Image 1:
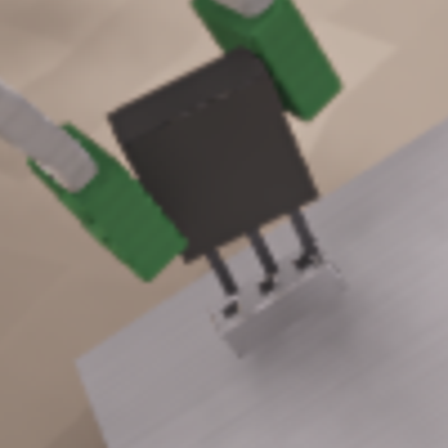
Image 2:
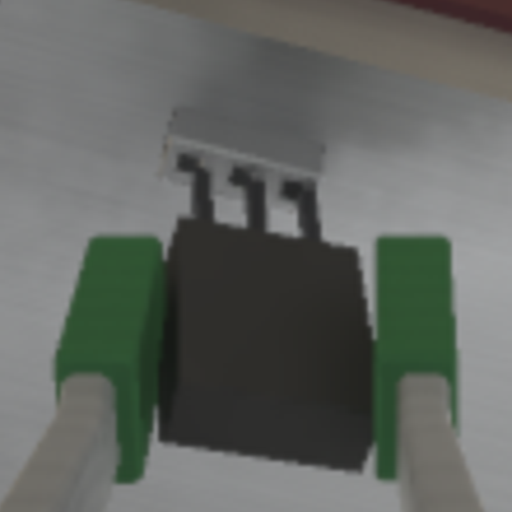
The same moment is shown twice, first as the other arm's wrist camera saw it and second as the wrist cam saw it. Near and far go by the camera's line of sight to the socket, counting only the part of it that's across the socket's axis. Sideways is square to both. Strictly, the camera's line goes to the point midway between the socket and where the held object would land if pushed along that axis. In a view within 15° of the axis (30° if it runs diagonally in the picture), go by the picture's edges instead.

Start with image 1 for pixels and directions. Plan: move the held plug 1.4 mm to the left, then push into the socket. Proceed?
Not yet. Tilt the held plug's back end 8° to the left, pivoting on its tip. Then make that move, and slide it straight in.
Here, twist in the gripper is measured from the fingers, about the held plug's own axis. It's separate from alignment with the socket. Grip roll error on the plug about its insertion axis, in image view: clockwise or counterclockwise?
clockwise
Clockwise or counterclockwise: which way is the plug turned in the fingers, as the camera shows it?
clockwise
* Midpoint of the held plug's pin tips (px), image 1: [271, 271]
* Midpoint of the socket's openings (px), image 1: [266, 284]
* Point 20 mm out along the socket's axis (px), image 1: [185, 182]
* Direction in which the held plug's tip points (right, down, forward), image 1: [0.32, 0.56, 0.77]
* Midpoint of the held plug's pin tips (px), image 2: [254, 185]
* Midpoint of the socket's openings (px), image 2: [239, 179]
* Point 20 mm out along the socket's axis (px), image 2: [217, 325]
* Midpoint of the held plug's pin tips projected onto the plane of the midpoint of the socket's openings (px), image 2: [254, 179]
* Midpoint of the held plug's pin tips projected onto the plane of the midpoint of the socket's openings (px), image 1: [275, 275]
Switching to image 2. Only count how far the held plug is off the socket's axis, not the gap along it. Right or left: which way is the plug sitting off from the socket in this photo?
right
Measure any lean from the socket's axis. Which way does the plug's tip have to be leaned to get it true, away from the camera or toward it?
Away
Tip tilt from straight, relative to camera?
2° toward the camera.
